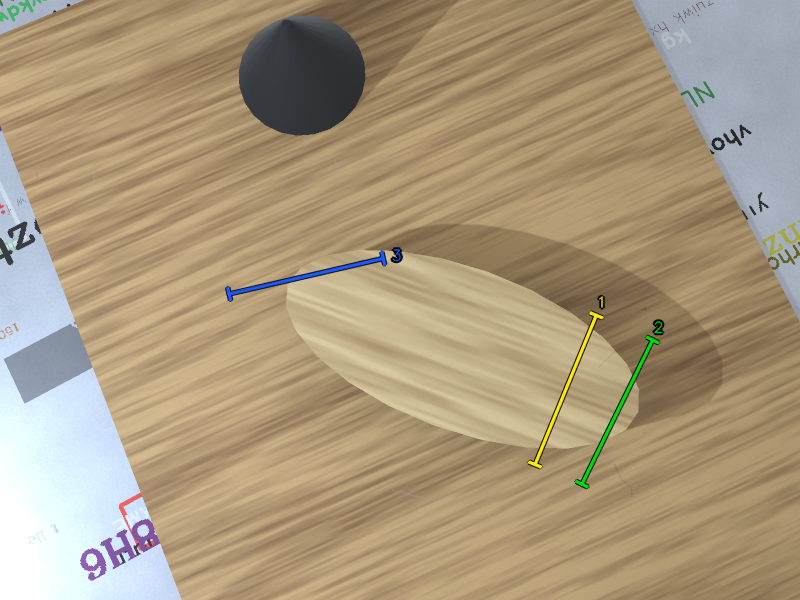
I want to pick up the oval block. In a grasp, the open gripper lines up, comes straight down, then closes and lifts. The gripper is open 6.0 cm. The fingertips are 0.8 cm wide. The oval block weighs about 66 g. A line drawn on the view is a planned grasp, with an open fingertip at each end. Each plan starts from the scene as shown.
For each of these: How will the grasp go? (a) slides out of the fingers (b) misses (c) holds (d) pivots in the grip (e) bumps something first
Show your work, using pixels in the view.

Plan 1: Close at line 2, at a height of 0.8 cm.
Open fingertips: [581, 484] and [652, 339]
Way in: clear.
The fingers overlap it by 1.0 cm from their tips.
They meet a corner or a slope.
That's too steep for friction to hold.
Answer: a

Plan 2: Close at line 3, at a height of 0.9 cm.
Open fingertips: [229, 294] and [383, 258]
Way in: a finger hits the oval block at [395, 250].
Answer: e
